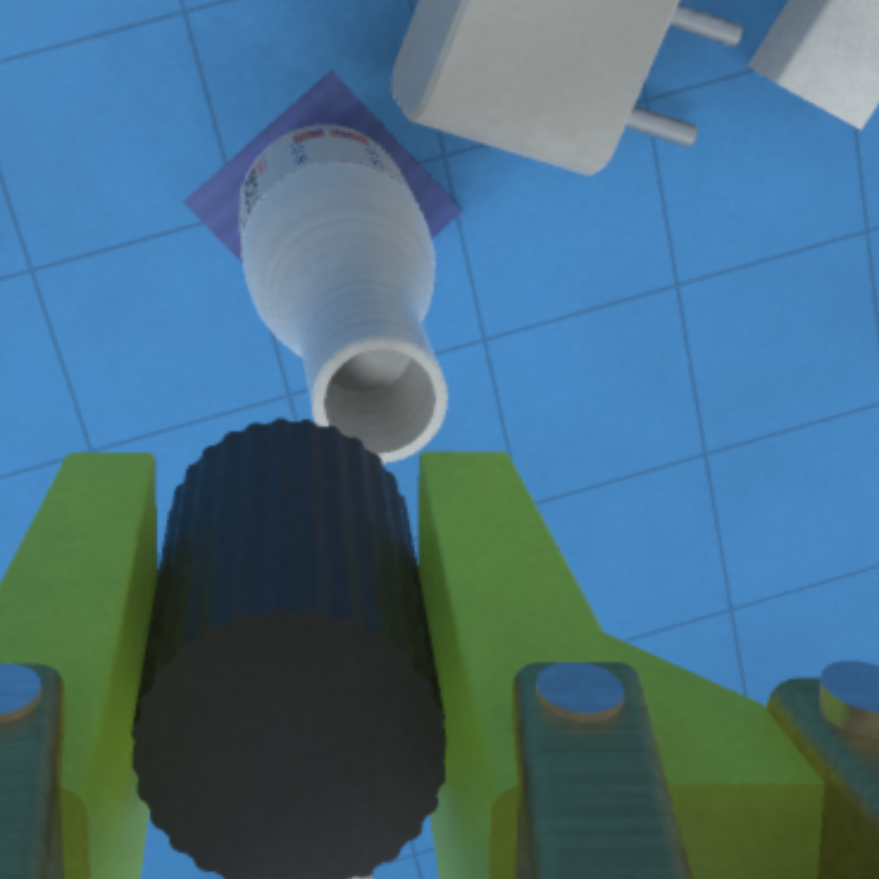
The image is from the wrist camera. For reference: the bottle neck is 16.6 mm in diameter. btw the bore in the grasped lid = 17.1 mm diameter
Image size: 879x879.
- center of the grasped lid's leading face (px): [288, 532]
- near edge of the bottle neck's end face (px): [367, 339]
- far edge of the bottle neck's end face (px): [392, 463]
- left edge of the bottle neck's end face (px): [313, 415]
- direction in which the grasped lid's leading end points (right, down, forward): [0.00, -0.19, 0.98]
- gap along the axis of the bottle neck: 48 mm
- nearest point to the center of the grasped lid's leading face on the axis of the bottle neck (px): [446, 629]
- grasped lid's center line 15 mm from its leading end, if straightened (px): [300, 633]
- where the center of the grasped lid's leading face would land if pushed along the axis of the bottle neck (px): [264, 327]
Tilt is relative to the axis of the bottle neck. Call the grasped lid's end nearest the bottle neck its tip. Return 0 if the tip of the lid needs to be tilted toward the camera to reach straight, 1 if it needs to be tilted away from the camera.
0
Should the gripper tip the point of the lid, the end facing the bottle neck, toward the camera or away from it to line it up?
Toward the camera
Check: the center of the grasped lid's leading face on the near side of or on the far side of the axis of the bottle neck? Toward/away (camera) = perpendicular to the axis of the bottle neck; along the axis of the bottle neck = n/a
near side
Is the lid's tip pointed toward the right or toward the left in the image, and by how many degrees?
Toward the right, 2.9°
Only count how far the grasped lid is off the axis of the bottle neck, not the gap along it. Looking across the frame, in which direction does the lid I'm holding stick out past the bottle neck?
To the left.
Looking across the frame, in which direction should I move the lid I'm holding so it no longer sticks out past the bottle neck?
To the right.
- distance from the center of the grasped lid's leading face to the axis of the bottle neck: 17 mm
